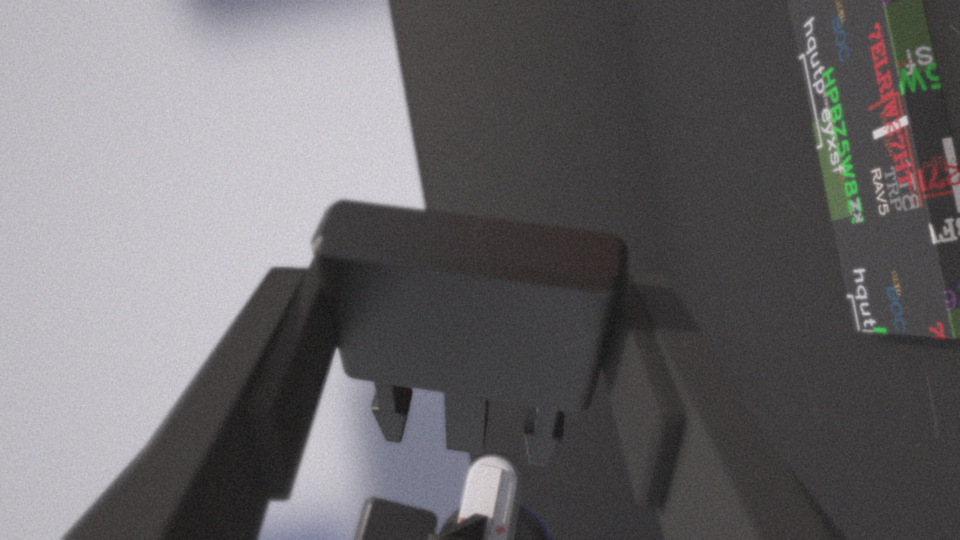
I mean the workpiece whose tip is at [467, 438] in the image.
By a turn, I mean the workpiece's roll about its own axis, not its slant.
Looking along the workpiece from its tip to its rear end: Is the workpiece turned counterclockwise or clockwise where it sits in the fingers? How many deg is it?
counterclockwise, 8.9°

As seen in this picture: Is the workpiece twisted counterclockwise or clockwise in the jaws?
clockwise

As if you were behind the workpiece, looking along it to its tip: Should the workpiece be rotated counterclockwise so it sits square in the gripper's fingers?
yes

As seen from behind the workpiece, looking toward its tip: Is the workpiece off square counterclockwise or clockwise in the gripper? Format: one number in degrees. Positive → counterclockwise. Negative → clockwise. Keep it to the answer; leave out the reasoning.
-8.9
